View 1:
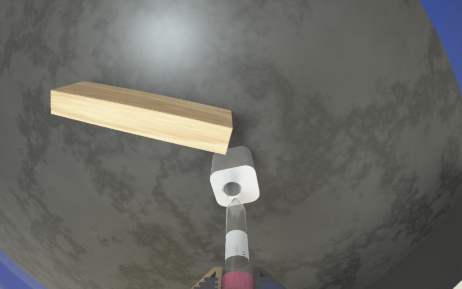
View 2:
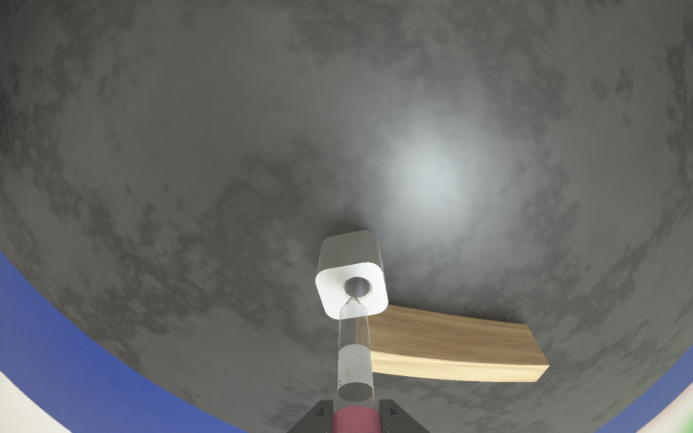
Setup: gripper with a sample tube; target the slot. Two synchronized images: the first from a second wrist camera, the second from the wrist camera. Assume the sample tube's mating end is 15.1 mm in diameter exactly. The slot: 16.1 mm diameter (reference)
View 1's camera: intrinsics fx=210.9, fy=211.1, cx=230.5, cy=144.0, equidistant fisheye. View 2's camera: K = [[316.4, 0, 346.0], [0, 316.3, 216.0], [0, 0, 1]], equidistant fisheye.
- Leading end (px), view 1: (235, 199)
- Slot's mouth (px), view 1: (232, 190)
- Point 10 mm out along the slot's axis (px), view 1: (232, 196)
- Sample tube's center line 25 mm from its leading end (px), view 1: (236, 219)
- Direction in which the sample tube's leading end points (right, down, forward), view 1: [0.00, -0.40, 0.92]
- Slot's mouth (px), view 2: (357, 289)
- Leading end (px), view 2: (353, 298)
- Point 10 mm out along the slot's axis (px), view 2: (357, 299)
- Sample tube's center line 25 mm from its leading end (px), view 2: (353, 327)
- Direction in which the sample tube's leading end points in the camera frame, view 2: [0.00, -0.40, 0.92]
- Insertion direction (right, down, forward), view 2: [0.02, -0.41, 0.91]
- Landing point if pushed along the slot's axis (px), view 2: (353, 286)
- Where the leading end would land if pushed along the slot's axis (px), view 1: (234, 191)
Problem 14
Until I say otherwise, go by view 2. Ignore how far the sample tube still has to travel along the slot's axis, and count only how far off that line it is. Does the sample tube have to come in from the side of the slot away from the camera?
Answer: No
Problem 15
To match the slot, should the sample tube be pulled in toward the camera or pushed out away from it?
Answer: Pushed out
